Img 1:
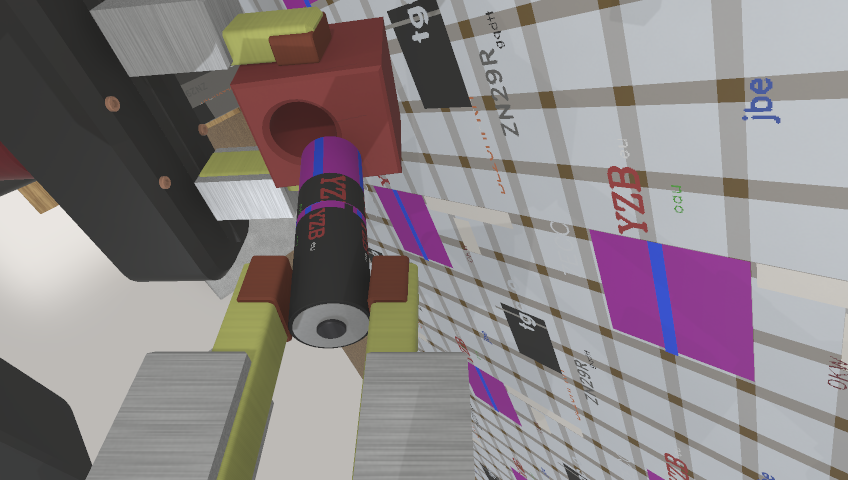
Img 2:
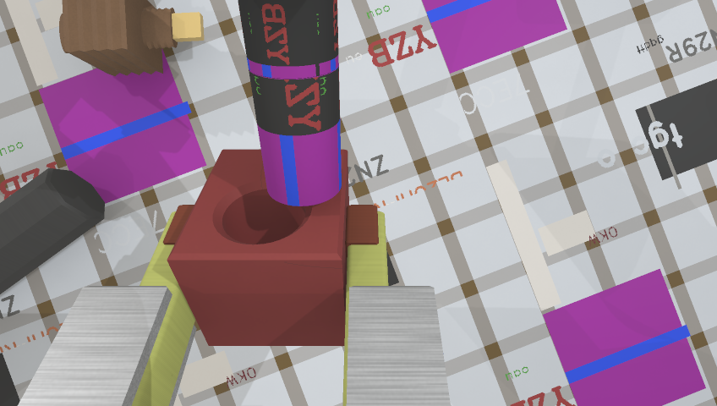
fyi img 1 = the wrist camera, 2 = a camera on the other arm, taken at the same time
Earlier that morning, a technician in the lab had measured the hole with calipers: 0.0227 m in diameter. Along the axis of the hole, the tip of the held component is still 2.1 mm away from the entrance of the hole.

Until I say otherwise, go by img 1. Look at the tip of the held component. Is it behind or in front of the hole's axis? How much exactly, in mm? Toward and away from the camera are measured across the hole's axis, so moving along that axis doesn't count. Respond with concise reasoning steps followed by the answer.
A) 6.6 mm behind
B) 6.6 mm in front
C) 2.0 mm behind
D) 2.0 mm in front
Img 1: leading end at (331, 160), hole at (302, 134)
Img 2: leading end at (304, 185), hole at (263, 208)
Let g be the gap along the axis, d the offset away from img 1's camera, and s the offset to the right in img 1
s ≈ 11.3 mm
In img 1 it looks 6.0 mm out along the axis: 0.57 g + 0.82 d - 0.05 s = 6.0
In img 2 it looks 4.0 mm out along the axis: 0.77 g - 0.44 d + 0.47 s = 4.0
Solving: g = 2.1 mm, d = 6.6 mm
=> A
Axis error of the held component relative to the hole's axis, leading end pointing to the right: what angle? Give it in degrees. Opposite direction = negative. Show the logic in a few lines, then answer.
Leading end at (331, 160)
50 mm back along its center line: (331, 266)
If it were straight, that would be at (315, 267)
The difference has a component of 15.7 px to the right
At about 3.64 px/mm, that's 15.7 / 3.64 = 4.3 mm
Its back end leans asin(4.3 / 50) = 5° that way, so its leading end points to the left
=> -5
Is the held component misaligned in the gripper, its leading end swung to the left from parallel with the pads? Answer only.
Yes
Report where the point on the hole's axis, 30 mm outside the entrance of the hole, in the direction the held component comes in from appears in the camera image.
(288, 191)
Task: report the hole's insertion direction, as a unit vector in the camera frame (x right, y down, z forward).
[-0.05, -0.71, 0.70]
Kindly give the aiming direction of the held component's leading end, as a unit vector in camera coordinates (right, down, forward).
[-0.14, -0.71, 0.69]
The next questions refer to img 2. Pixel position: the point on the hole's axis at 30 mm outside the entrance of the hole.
(241, 108)
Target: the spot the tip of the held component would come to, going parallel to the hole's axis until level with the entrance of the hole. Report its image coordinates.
(305, 191)
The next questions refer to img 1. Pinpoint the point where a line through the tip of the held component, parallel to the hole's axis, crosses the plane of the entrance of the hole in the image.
(332, 157)
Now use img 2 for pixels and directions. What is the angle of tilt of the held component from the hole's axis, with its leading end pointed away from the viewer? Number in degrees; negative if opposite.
-5
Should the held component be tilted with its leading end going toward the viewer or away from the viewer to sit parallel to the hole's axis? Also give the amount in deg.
Away, 5°
